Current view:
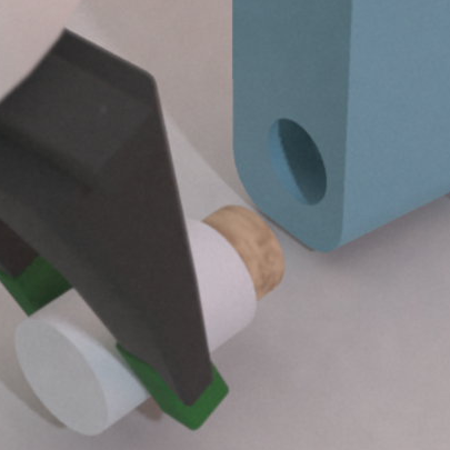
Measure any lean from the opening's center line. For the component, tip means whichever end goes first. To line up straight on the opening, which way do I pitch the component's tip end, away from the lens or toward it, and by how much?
Toward the lens, 5°
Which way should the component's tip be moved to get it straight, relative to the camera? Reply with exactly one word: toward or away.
toward
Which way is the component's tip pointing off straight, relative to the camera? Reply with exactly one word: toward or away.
away
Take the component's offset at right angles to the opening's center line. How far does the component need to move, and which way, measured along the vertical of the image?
11 mm toward the top
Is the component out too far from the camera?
No
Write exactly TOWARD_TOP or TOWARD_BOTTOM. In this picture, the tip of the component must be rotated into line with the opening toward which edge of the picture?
TOWARD_BOTTOM
